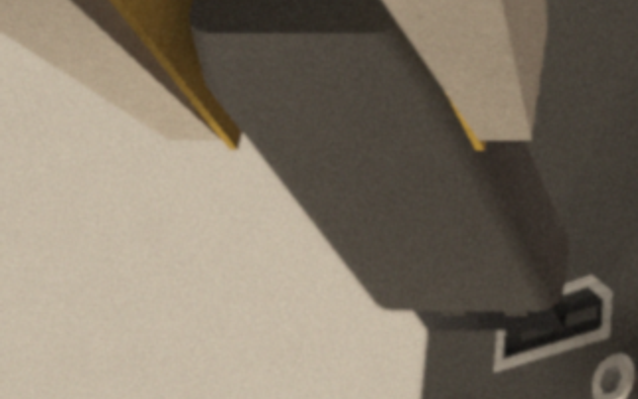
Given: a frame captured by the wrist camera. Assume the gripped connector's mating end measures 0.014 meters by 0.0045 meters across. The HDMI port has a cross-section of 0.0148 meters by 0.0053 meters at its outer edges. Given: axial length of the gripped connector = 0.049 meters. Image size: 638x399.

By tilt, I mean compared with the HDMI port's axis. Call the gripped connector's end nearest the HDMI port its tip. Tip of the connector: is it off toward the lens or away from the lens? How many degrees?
Away from the lens, 27.9°
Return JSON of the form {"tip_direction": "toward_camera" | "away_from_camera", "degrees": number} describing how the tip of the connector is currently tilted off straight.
{"tip_direction": "away_from_camera", "degrees": 27.9}
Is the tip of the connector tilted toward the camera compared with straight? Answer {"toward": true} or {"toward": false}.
{"toward": false}
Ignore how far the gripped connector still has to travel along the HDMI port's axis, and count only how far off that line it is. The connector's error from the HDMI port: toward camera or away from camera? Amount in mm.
Away from camera, 1.9 mm.
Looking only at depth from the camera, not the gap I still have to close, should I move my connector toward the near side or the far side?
Toward the near side.
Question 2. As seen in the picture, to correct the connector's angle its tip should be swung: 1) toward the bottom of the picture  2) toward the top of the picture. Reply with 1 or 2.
2
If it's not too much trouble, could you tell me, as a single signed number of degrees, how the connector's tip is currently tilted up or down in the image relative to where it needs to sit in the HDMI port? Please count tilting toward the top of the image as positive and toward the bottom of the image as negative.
-19.3°
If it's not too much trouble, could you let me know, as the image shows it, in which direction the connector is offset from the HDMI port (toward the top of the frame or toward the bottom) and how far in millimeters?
Toward the bottom of the frame, 1.2 mm
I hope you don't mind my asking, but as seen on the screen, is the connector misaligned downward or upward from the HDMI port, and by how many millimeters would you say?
Downward, 1.2 mm
